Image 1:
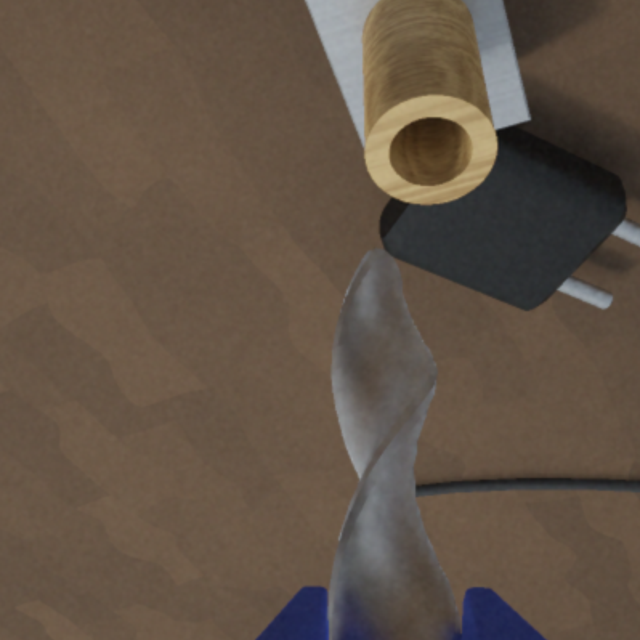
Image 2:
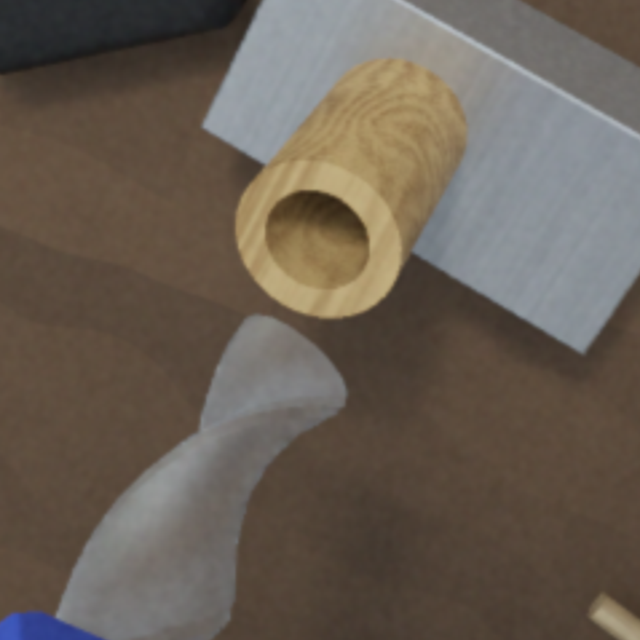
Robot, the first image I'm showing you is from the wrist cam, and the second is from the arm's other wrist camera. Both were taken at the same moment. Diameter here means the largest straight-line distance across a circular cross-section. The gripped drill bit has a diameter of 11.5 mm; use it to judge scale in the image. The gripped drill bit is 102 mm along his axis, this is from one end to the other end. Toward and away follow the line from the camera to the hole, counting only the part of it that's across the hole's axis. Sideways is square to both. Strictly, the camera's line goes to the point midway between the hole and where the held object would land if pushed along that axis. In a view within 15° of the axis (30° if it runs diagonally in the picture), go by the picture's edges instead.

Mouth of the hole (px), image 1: [430, 152]
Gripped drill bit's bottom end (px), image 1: [380, 284]
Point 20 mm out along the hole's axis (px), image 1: [440, 245]
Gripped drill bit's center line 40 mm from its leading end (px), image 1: [393, 596]
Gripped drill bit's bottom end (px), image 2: [295, 360]
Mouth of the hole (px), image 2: [316, 240]
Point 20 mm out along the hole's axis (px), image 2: [254, 330]
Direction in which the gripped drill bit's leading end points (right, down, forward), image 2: [0.35, -0.33, 0.88]
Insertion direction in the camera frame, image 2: [0.35, -0.33, 0.88]
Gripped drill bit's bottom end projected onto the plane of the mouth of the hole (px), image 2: [384, 217]
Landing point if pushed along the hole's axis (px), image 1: [375, 137]
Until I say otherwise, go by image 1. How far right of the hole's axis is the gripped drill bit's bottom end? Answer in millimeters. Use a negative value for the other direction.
-8
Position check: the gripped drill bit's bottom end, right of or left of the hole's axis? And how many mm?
Left, 8 mm
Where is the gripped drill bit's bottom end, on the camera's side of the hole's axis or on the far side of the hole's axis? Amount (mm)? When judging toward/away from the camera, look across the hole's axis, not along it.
Camera's side, 3 mm
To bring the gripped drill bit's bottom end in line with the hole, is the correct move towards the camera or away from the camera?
Away
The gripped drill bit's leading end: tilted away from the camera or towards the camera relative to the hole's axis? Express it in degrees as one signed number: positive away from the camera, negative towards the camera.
0.0
